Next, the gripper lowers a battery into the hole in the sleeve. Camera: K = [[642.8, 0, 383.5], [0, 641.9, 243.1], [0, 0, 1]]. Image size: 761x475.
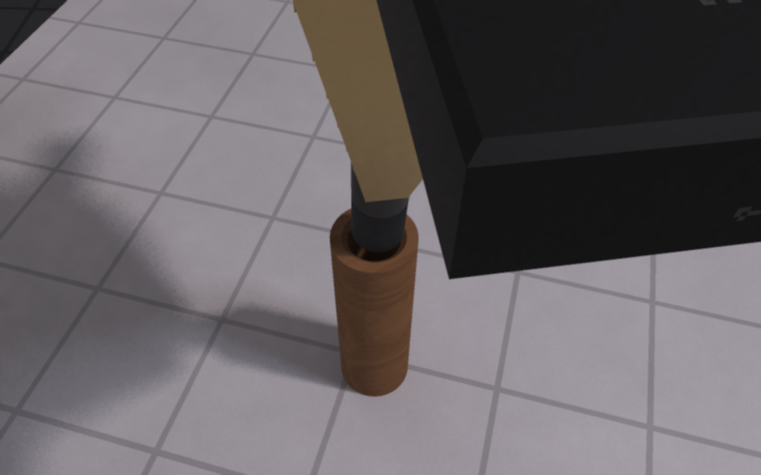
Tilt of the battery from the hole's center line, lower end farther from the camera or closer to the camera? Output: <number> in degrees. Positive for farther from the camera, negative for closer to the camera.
10

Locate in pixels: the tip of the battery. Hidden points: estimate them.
(377,229)

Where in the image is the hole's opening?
(374,236)

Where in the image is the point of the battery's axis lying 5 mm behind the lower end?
(378,217)

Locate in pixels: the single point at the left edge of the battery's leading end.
(352,229)

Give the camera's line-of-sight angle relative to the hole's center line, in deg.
39°

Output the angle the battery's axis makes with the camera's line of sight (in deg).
29°

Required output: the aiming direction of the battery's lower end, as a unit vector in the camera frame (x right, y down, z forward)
[-0.04, 0.47, 0.88]

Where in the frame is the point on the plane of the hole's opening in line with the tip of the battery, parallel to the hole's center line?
(377,236)
